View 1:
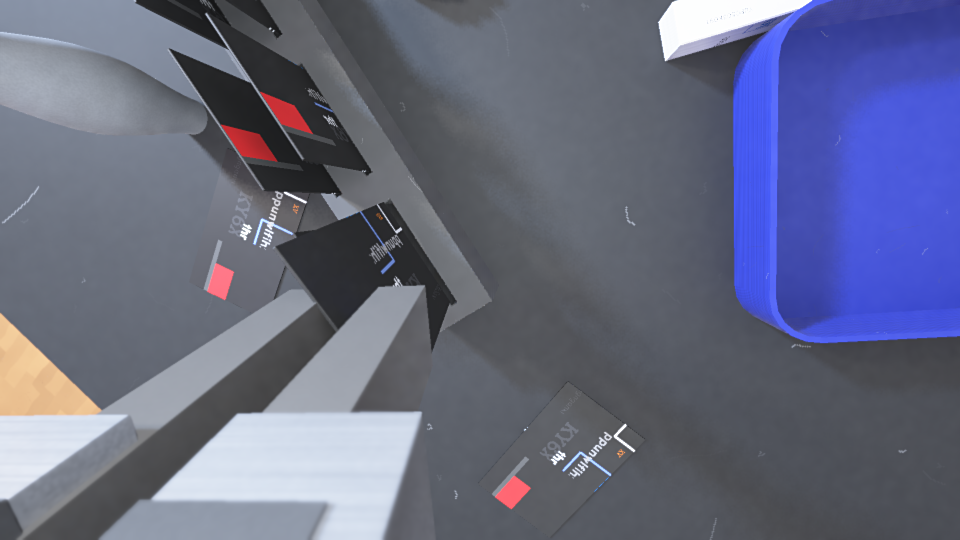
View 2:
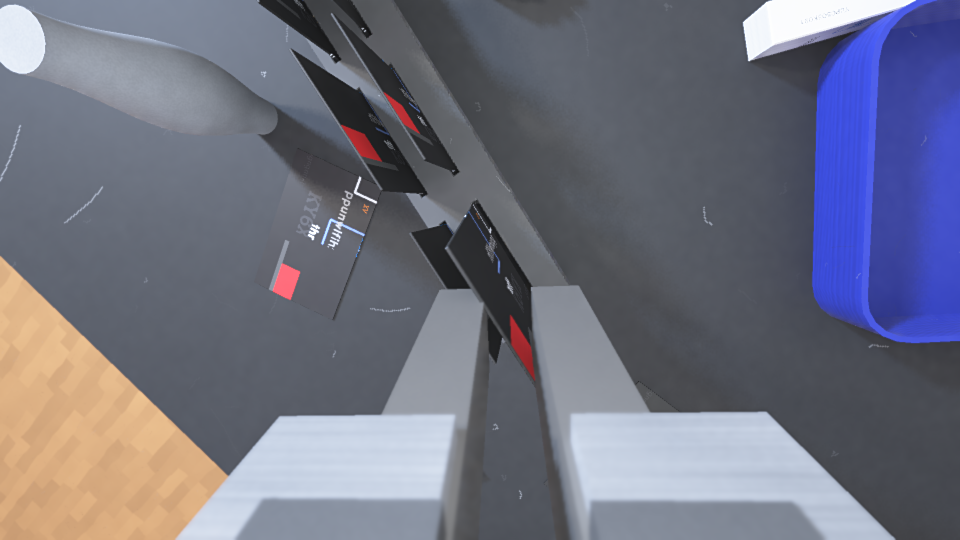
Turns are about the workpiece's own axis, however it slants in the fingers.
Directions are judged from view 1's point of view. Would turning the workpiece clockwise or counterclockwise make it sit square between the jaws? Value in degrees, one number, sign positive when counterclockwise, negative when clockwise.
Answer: -29

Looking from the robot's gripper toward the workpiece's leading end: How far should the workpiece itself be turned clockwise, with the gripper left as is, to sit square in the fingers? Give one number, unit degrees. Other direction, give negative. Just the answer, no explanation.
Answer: +29

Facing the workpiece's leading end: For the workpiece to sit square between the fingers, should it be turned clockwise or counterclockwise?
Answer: Counterclockwise

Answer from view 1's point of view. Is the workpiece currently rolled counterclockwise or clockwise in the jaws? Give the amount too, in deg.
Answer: Counterclockwise, 29°
